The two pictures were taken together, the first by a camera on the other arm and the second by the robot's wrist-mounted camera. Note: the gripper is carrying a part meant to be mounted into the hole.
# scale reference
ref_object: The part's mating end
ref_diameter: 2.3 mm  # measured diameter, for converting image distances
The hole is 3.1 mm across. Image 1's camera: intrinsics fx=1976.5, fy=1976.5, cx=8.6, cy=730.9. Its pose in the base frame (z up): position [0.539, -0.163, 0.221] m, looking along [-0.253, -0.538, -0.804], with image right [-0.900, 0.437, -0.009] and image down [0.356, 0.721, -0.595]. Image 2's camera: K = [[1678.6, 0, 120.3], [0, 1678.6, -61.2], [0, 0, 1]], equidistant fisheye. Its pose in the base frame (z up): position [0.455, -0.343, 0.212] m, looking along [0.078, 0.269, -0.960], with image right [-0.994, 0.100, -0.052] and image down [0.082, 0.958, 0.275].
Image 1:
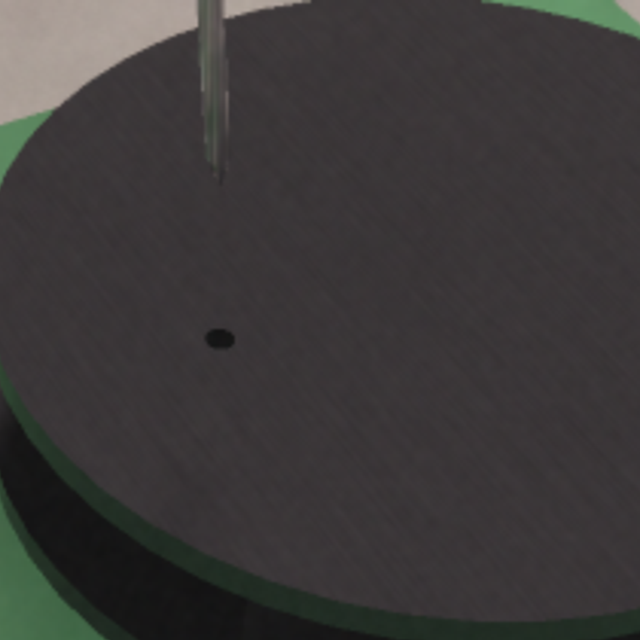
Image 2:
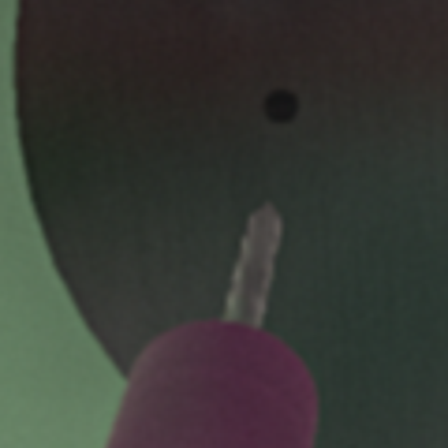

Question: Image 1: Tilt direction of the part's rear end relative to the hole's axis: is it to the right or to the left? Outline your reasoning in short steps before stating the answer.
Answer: Tip at [219, 184]
10 mm back along its center line: [215, 97]
If it were straight, that would be at [228, 93]
The difference has a component of 12.8 px to the left
At about 11.1 px/mm, that's 12.8 / 11.1 = 1.2 mm
Its rear end leans asin(1.2 / 10) = 7° that way, so its tip points to the right
So: Left
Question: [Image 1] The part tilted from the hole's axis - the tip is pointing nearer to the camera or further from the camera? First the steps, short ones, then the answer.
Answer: If it were straight, the part would be seen about 52° from end-on
It's seen about 49° from end-on
Its rear end leans 52 - 49 = 3° nearer to the camera, so its tip points further from the camera
So: Further
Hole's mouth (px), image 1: [219, 339]
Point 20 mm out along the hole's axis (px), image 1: [236, 179]
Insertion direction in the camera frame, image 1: [0.01, 0.59, 0.80]
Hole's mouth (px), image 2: [281, 106]
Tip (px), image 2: [269, 204]
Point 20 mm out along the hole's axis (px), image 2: [291, 209]
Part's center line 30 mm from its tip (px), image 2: [216, 424]
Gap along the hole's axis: 19.7 mm
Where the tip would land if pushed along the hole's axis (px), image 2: [262, 104]
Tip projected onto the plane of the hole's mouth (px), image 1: [205, 341]
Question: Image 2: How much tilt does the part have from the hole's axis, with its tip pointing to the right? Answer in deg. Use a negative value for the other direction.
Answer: 7
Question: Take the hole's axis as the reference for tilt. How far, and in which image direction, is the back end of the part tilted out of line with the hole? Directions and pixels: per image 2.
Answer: 7° to the left
